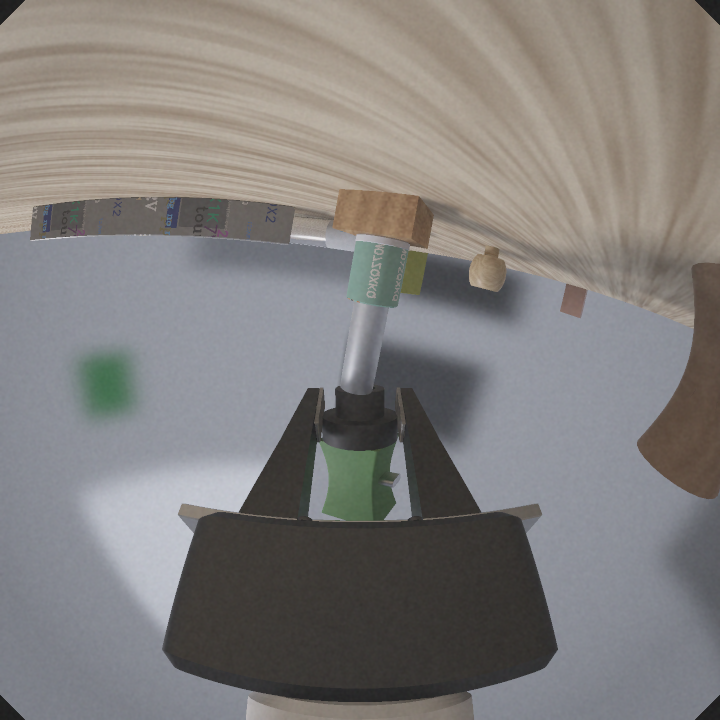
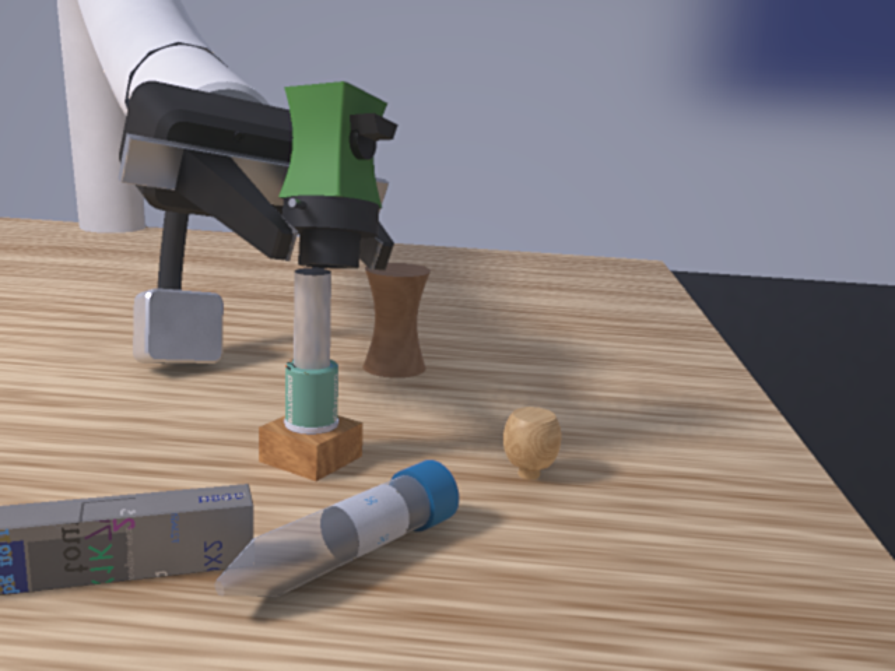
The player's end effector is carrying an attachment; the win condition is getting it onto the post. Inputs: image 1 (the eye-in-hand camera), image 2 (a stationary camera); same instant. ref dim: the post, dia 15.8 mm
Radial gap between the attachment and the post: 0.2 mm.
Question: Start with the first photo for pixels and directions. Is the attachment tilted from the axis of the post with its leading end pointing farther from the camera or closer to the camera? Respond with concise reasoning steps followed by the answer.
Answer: Leading end at [359, 387]
50 mm back along its center line: [359, 475]
If it were straight, that would be at [345, 463]
The difference has a component of 11.7 px closer to the camera
At about 1.07 px/mm, that's 11.7 / 1.07 = 10.9 mm
Its tail end leans asin(10.9 / 50) = 13° that way, so its leading end points farther from the camera
Final answer: farther
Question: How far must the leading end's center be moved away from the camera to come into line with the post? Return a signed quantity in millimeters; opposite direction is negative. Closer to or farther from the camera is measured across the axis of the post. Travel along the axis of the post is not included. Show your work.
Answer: The first photo: leading end at [359, 387], post at [356, 387]
The second photo: leading end at [328, 266], post at [312, 271]
Let g be the gap along the axis, d the offset away from the first photo's camera, and s the offset to the right in the first photo
s ≈ 1.8 mm
In the first photo it looks -0.3 mm out along the axis: 0.92 g - 0.4 d = -0.3
In the second photo it looks 6.5 mm across the axis (right is positive): 0.51 d + 0.86 s = 6.5
Solving: g = 3.9 mm, d = 9.7 mm
Final answer: -9.7
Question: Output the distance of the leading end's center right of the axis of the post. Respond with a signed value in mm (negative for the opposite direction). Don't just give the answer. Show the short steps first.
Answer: Leading end at [359, 387], post at [356, 387]
Gap along the axis ≈ 3.9 mm
Pushed straight on, it lands at [361, 380]
Its miss has a component of 3.6 px right
Scale that way ≈ 2.01 px/mm
Offset = 3.6 / 2.01 = 1.8 mm
Final answer: 1.8
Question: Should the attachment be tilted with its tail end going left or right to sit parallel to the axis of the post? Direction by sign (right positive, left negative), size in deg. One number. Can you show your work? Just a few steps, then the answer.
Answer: Leading end at [359, 387]
50 mm back along its center line: [359, 475]
If it were straight, that would be at [345, 463]
The difference has a component of 15.7 px right
At about 1.74 px/mm, that's 15.7 / 1.74 = 9.0 mm
Its tail end leans asin(9.0 / 50) = 10° that way, so its leading end points left
Final answer: -10
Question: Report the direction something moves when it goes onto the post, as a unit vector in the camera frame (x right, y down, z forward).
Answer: [0.17, -0.93, -0.31]
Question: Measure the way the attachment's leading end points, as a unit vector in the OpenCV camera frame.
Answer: [0.00, -1.00, -0.09]
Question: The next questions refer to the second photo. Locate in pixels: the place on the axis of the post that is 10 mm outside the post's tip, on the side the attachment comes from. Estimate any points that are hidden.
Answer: [313, 248]
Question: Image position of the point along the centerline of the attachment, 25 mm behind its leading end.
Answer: [331, 207]
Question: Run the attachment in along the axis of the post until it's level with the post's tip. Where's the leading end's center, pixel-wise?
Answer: [328, 275]
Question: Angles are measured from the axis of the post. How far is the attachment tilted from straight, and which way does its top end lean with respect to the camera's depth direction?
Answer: 16 degrees, top end away from the camera
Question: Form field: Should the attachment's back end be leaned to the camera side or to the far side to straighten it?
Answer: The back end should be leaned 16° to the camera side.
